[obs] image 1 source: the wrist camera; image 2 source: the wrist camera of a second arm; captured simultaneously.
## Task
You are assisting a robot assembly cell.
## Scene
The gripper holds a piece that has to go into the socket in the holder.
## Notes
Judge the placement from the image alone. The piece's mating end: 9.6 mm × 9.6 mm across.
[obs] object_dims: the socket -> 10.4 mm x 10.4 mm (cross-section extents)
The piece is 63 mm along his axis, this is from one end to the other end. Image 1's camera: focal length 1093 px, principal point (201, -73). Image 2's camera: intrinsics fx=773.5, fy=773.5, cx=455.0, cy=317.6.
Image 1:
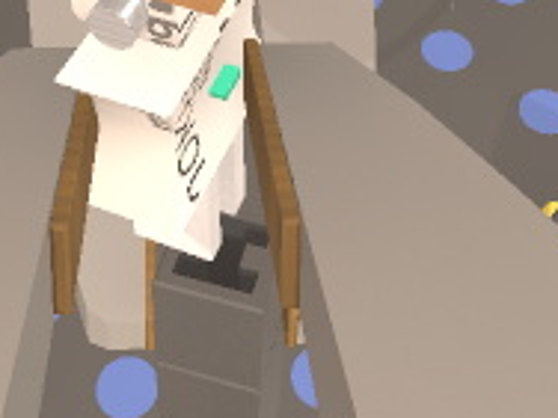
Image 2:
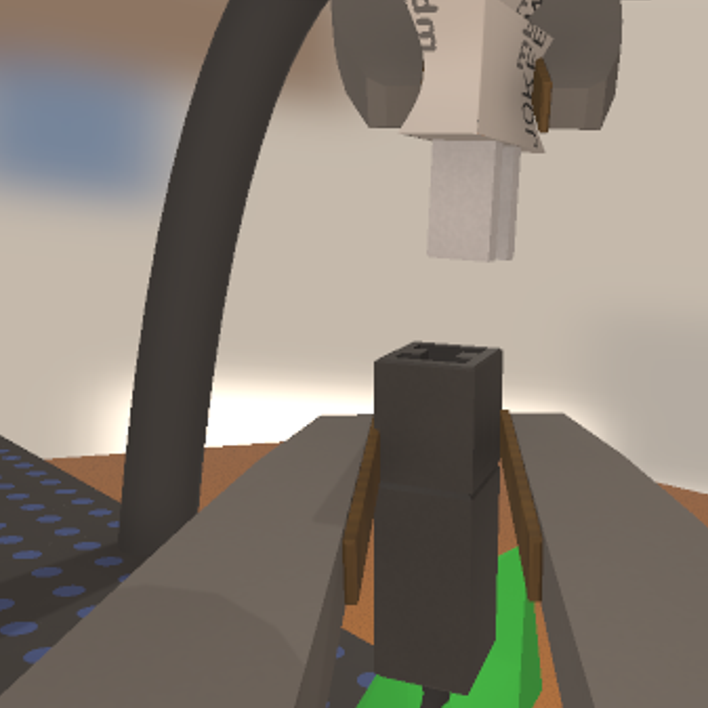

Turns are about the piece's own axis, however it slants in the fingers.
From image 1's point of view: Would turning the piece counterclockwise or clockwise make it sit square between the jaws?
Counterclockwise
